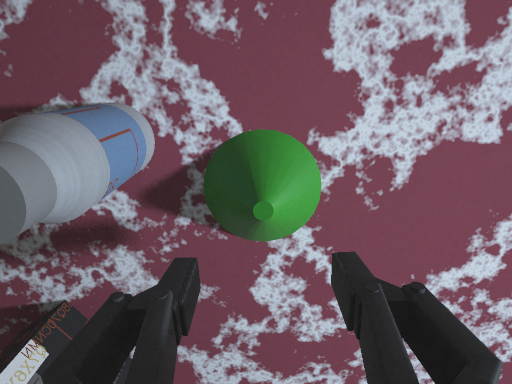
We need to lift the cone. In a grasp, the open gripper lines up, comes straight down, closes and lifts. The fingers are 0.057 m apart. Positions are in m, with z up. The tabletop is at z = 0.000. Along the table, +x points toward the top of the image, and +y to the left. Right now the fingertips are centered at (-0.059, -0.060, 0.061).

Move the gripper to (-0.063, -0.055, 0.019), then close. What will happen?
It slips out as the fingers close.
